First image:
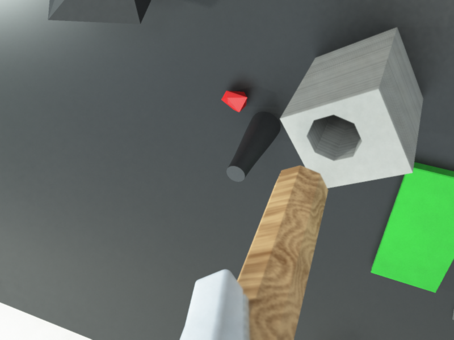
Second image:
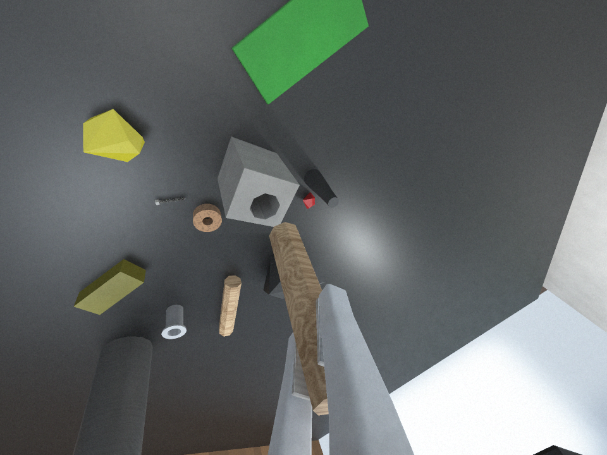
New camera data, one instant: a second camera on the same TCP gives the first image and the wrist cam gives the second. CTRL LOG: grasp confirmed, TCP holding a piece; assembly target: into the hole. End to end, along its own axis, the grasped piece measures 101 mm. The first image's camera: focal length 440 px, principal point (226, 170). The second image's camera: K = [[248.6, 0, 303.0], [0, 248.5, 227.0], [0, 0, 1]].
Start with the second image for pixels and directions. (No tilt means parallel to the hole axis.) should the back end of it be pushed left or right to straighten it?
right

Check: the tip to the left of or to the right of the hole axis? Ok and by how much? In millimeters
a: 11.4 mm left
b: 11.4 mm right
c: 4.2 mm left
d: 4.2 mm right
d

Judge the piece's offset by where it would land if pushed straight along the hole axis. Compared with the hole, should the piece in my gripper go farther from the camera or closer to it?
It should go closer to the camera.

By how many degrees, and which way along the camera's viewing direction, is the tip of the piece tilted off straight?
3° away from the camera

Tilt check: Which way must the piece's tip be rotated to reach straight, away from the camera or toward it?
The tip must be rotated 3° toward the camera.
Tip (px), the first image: (301, 187)
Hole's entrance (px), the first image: (333, 138)
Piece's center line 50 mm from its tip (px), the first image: (269, 286)
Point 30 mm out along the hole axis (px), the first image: (317, 181)
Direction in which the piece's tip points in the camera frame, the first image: [0.31, -0.56, 0.77]
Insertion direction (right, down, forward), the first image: [0.38, -0.59, 0.71]
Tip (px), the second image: (284, 234)
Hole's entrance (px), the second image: (265, 206)
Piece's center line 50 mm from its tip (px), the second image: (303, 292)
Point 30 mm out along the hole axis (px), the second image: (275, 230)
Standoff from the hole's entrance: 32.4 mm
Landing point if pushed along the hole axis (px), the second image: (272, 208)
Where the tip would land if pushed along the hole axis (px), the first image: (320, 141)

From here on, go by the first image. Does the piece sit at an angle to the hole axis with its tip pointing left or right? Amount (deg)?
Left, 4°
